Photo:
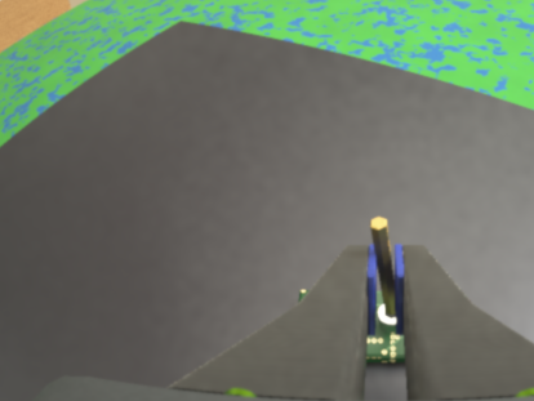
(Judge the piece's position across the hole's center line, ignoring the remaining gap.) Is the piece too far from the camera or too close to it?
Too close to the camera, by 3.5 mm.
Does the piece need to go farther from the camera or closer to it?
Farther from the camera, by 3.5 mm.
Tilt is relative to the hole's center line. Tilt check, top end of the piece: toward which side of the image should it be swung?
Right
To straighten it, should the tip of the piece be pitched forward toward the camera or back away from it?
The tip should be pitched back away from the camera.
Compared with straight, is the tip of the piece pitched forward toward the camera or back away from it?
The tip is pitched forward toward the camera.
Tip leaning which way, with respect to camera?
Toward the camera.
